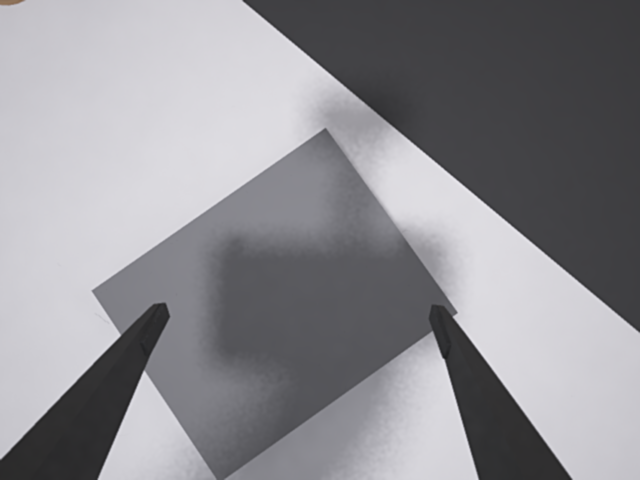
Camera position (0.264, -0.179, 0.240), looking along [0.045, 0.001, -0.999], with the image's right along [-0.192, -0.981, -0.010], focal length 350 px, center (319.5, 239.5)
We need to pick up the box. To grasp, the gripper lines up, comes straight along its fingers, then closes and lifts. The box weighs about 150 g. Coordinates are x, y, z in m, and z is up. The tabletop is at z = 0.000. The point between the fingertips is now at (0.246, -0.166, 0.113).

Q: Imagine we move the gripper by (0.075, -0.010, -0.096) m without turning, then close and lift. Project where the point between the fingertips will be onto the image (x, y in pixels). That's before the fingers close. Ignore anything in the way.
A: (303, 167)

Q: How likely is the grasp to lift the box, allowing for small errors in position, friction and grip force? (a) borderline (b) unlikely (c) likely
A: b
